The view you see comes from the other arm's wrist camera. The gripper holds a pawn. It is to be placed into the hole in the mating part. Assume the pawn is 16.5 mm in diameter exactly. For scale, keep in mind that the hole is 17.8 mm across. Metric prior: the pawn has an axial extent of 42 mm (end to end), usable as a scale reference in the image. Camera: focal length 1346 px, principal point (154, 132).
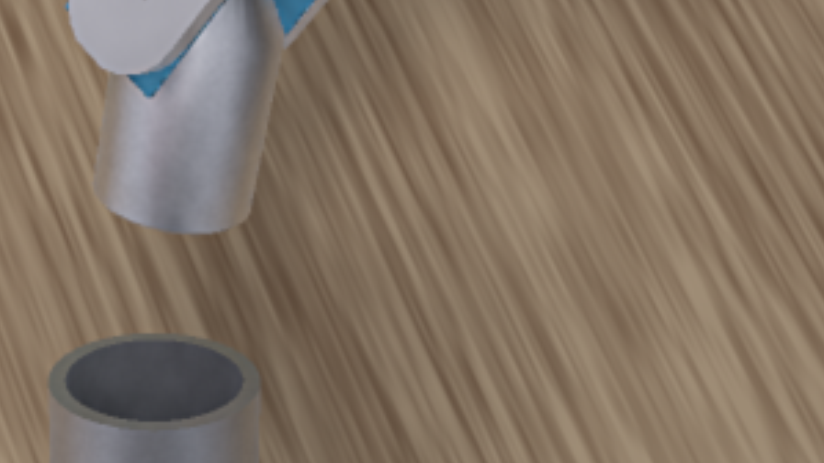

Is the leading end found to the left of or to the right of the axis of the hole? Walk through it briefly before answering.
Leading end at (171, 199), hole at (154, 378)
Gap along the axis ≈ 15.6 mm
Pushed straight in, it lands at (170, 337)
Its miss has a component of 16.1 px to the right
Scale that way ≈ 9.67 px/mm
Offset = 16.1 / 9.67 = 1.7 mm
Answer: right
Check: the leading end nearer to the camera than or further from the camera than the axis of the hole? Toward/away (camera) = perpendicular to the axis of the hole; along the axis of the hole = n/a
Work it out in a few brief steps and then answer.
Leading end at (171, 199), hole at (154, 378)
Gap along the axis ≈ 15.6 mm
Pushed straight in, it lands at (170, 337)
Its miss has a component of 41.1 px further from the camera
Scale that way ≈ 4.29 px/mm
Offset = 41.1 / 4.29 = 9.6 mm
Answer: further
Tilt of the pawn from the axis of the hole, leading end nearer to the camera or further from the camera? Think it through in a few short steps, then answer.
If it were straight, the pawn would be seen about 71° from end-on
It's seen about 65° from end-on
Its tail end leans 71 - 65 = 6° nearer to the camera, so its leading end points further from the camera
Answer: further
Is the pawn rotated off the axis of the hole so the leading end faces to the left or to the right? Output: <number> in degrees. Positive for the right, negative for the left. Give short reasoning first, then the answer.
Leading end at (171, 199)
10 mm back along its center line: (186, 110)
If it were straight, that would be at (171, 105)
The difference has a component of 15.1 px to the right
At about 9.9 px/mm, that's 15.1 / 9.9 = 1.5 mm
Its tail end leans asin(1.5 / 10) = 9° that way, so its leading end points to the left
Answer: -9
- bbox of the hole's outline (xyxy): [65, 340, 243, 421]
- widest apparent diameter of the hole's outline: 178 px
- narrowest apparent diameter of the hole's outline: 81 px
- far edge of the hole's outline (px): (154, 339)
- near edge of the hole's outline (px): (153, 421)
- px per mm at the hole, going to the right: 10.0
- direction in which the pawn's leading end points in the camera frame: [-0.15, 0.91, 0.39]
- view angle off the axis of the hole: 63°
